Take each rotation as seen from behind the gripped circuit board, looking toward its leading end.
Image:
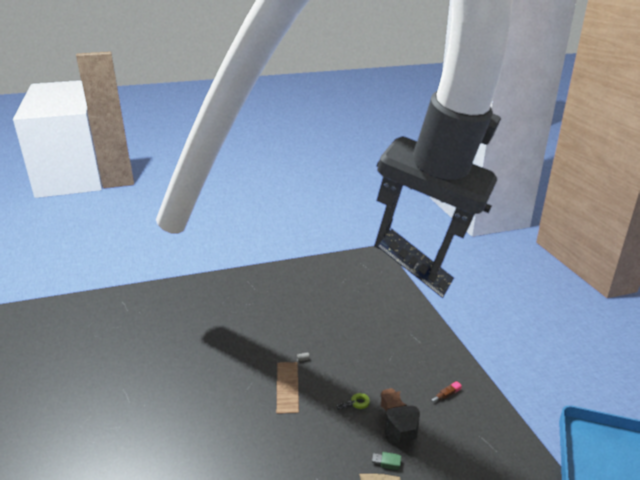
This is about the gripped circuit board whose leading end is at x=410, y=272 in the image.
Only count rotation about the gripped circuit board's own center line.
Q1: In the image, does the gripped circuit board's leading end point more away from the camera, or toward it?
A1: Toward
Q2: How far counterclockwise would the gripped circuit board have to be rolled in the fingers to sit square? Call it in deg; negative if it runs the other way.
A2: -17
